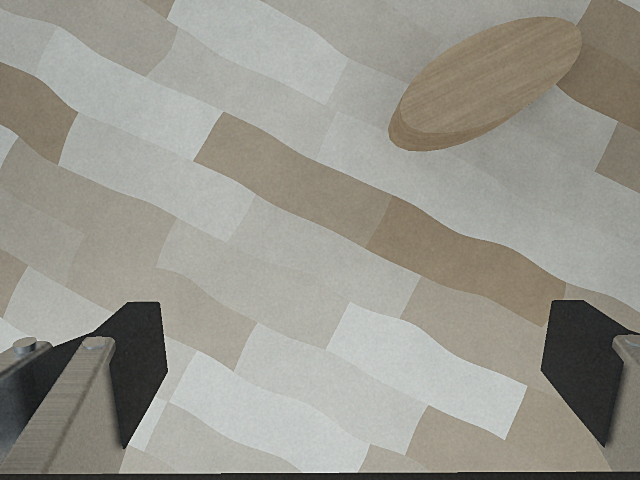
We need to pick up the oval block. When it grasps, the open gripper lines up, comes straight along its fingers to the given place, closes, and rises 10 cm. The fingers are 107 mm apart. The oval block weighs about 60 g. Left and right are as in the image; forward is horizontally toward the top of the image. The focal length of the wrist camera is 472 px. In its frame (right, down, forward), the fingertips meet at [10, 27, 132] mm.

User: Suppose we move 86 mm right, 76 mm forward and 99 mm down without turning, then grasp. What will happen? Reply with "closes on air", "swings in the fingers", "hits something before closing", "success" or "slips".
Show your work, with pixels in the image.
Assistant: Open fingertips: [405, 148] and [621, 148]
Their height above the table: 11 mm
Way in: a finger hits the oval block at [414, 129].
Answer: hits something before closing

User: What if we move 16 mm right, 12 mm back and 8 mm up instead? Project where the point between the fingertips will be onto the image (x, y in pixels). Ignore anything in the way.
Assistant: [420, 390]

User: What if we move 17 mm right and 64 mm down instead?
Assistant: [384, 311]

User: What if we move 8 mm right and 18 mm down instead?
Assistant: [376, 328]

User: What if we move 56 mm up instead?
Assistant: [381, 396]
